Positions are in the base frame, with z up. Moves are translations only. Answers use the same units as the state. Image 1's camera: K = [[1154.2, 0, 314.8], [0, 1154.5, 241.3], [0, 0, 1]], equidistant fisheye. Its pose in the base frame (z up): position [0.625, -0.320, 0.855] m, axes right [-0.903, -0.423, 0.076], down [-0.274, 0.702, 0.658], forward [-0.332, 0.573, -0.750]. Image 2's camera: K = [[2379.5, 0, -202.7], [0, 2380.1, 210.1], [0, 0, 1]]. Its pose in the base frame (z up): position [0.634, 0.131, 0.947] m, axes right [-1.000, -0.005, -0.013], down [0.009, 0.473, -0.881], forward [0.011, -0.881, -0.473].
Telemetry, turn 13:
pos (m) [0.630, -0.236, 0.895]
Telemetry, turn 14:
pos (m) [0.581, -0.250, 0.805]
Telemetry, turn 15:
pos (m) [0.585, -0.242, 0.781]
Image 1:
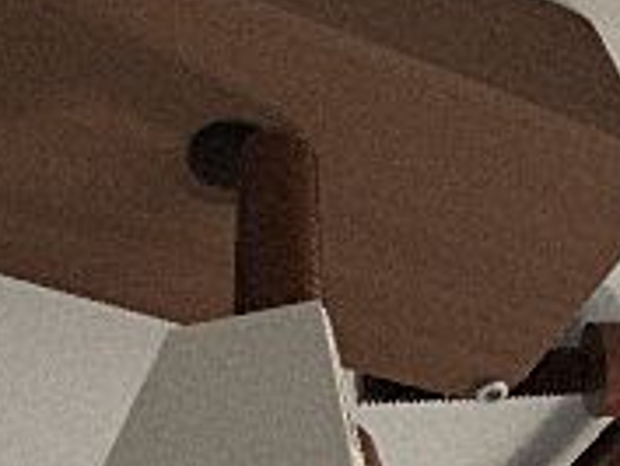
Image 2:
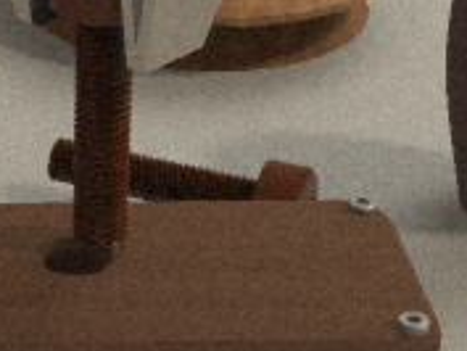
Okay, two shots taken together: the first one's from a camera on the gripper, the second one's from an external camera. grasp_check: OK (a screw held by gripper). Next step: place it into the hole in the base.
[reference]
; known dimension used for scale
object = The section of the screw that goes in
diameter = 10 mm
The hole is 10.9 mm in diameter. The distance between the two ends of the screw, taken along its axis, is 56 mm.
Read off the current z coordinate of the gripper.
0.781 m
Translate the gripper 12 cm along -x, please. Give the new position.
[0.465, -0.242, 0.781]
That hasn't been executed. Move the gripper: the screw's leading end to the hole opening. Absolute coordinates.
[0.590, -0.238, 0.779]
